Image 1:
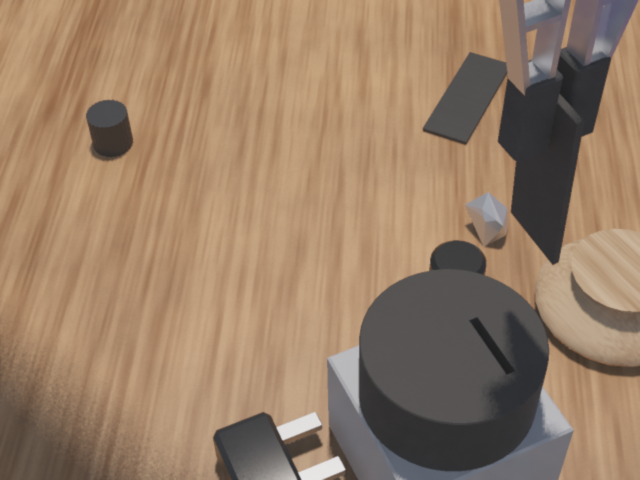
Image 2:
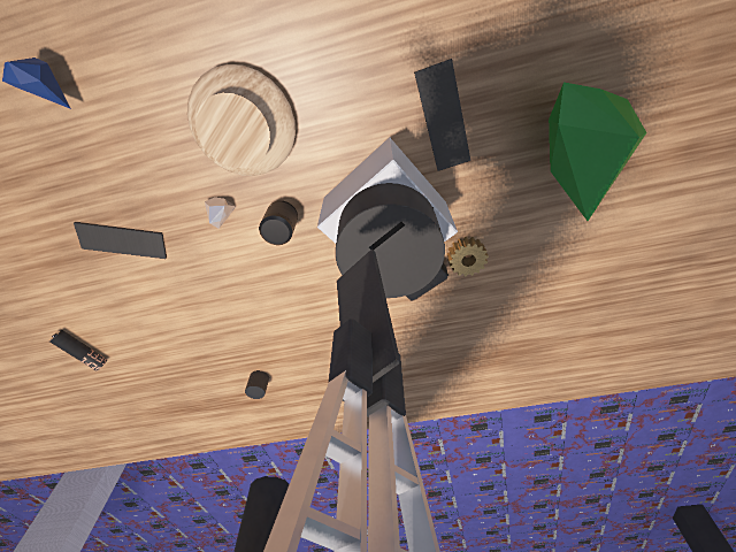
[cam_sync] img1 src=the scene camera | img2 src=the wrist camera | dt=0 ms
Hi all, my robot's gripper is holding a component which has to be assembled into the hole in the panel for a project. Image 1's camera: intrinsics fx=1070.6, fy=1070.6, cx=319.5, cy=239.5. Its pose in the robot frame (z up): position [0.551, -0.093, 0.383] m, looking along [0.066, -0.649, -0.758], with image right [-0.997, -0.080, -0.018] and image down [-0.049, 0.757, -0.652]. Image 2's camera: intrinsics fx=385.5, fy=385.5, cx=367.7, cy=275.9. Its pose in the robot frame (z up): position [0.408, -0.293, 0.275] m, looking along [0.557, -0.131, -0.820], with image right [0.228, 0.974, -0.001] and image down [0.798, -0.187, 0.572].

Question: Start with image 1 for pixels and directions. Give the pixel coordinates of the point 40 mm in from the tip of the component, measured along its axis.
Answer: (545, 157)
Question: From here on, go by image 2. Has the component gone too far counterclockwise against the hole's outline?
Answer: Yes
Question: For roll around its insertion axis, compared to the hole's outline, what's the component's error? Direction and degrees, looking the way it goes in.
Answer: Counterclockwise 2°
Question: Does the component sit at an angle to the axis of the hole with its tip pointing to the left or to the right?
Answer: Left
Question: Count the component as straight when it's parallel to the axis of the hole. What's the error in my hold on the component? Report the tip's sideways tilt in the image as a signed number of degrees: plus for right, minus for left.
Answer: -6°
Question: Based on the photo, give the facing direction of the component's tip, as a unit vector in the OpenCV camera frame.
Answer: [-0.11, -0.59, 0.80]
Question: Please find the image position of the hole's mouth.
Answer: (386, 236)
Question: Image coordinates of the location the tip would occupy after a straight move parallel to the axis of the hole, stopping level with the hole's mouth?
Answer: (357, 226)
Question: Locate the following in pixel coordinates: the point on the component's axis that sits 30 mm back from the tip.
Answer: (361, 307)
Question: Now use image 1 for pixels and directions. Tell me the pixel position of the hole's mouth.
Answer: (491, 345)
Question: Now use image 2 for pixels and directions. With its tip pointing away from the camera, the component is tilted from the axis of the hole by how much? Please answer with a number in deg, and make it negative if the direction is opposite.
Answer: -2
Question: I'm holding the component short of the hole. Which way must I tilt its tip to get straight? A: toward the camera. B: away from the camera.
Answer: B
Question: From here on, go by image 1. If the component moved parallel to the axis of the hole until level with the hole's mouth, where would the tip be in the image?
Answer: (518, 312)
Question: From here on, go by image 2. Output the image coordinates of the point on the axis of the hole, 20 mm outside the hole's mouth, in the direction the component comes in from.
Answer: (388, 254)
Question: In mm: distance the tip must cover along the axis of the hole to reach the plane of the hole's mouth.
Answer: 40 mm
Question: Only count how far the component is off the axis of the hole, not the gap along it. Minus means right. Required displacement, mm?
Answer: -16 mm
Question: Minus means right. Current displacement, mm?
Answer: 16 mm
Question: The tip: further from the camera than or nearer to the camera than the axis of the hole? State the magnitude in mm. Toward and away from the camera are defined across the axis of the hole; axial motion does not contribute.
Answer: Nearer, 7 mm
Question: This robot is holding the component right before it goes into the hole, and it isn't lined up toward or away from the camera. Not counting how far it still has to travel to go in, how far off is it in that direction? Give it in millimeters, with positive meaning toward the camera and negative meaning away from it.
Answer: +7 mm
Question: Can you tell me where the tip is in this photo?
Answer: (355, 266)
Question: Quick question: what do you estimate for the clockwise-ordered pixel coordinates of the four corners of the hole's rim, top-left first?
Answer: (368, 247), (401, 221), (405, 225), (372, 251)
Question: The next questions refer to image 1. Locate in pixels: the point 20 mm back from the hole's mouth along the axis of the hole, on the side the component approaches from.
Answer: (498, 310)
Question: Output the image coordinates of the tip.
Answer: (534, 237)
